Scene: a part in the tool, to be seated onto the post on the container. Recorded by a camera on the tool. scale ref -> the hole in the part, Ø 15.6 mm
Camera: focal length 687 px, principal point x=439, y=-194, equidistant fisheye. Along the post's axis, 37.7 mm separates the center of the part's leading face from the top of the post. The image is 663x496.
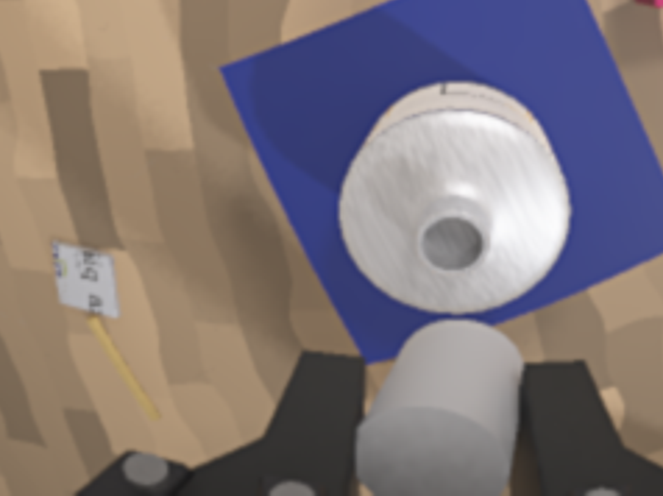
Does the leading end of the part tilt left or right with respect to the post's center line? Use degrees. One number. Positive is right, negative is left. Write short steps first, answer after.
Leading end at x=461, y=370
20 mm back along its center line: x=437, y=440
If it were straight, that would be at x=458, y=448
The difference has a component of 21.7 px left
At about 8.15 px/mm, that's 21.7 / 8.15 = 2.7 mm
Its tail end leans asin(2.7 / 20) = 8° that way, so its leading end points right
So: 8

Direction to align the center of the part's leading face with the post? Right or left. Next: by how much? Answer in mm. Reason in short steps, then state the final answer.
Leading end at x=461, y=370, post at x=452, y=244
Gap along the axis ≈ 37.7 mm
Pushed straight on, it lands at x=464, y=272
Its miss has a component of 13.2 px right
Scale that way ≈ 5.08 px/mm
Offset = 13.2 / 5.08 = 2.6 mm
So: 2.6 mm left

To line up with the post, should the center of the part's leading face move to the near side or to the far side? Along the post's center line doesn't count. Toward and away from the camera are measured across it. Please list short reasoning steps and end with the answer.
Leading end at x=461, y=370, post at x=452, y=244
Gap along the axis ≈ 37.7 mm
Pushed straight on, it lands at x=464, y=272
Its miss has a component of 27.2 px to the far side
Scale that way ≈ 4.3 px/mm
Offset = 27.2 / 4.3 = 6.3 mm
So: Near side
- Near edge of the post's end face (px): x=453, y=211
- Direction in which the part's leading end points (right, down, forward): [0.17, 0.29, 0.94]
